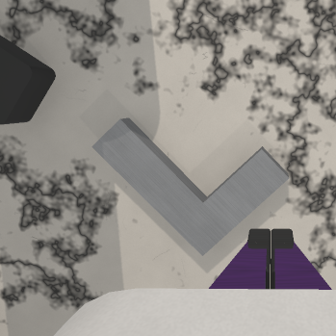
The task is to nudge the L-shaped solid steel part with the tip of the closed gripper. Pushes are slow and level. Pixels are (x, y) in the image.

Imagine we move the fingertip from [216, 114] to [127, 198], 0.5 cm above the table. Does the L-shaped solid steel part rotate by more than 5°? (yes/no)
yes
